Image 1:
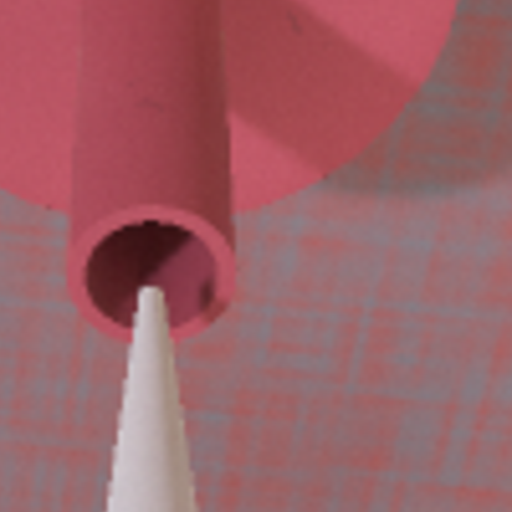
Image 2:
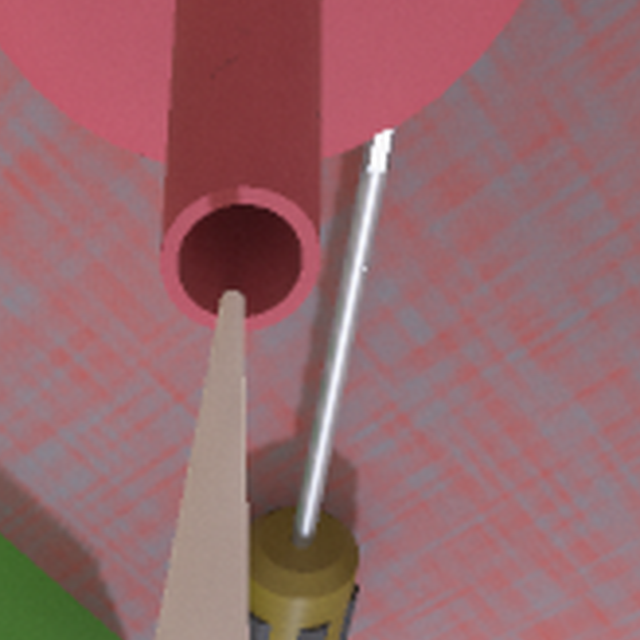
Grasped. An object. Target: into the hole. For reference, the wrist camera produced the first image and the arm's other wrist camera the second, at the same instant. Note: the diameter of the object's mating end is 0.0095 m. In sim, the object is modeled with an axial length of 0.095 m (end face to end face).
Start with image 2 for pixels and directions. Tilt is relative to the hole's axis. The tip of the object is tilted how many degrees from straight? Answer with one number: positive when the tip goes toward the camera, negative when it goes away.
+2°
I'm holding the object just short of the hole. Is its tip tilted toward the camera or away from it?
Toward the camera.
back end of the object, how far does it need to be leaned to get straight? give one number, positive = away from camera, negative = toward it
-2°
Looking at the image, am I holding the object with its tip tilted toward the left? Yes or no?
No
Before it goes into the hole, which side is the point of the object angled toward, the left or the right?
It's angled toward the right.
